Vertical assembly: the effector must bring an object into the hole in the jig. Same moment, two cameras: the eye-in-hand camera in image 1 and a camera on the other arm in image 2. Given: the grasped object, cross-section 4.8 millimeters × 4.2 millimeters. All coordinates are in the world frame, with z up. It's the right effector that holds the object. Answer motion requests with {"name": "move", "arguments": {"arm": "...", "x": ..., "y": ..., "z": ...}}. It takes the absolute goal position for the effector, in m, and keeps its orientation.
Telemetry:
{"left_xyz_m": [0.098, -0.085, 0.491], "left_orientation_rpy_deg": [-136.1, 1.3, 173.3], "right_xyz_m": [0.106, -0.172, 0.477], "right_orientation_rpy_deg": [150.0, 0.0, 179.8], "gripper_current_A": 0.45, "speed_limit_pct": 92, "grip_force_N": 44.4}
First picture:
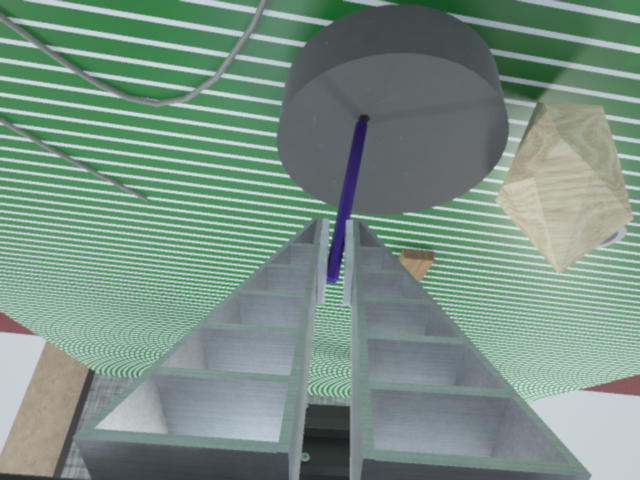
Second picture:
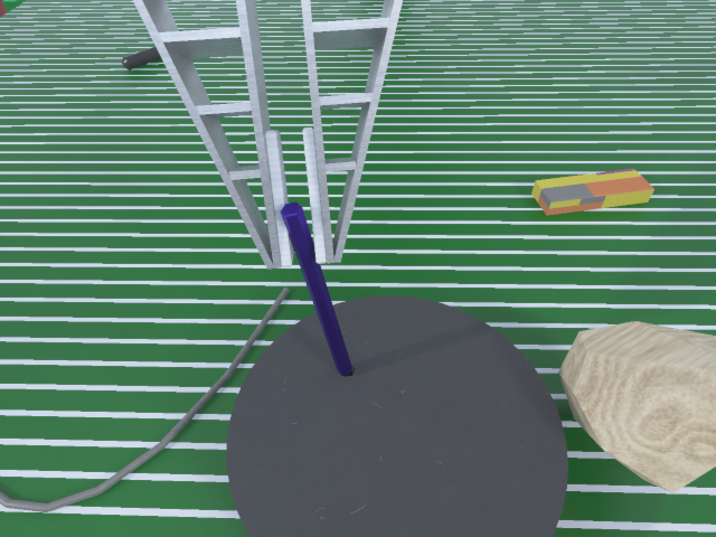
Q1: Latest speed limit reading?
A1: 92%

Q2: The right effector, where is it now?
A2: [0.106, -0.172, 0.477]

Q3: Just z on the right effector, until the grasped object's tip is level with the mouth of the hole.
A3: {"name": "move", "arguments": {"arm": "right", "x": 0.106, "y": -0.172, "z": 0.475}}

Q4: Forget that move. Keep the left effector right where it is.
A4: {"name": "move", "arguments": {"arm": "left", "x": 0.098, "y": -0.085, "z": 0.491}}
